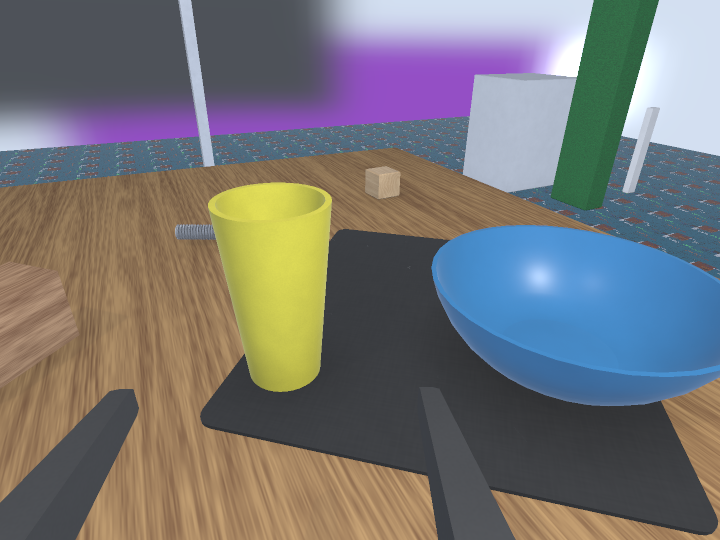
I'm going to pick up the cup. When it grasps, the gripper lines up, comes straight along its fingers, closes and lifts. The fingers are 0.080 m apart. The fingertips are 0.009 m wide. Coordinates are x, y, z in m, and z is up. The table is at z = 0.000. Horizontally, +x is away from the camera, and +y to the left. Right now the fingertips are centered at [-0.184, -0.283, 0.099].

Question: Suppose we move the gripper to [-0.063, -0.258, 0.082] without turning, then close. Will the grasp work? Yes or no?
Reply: Yes
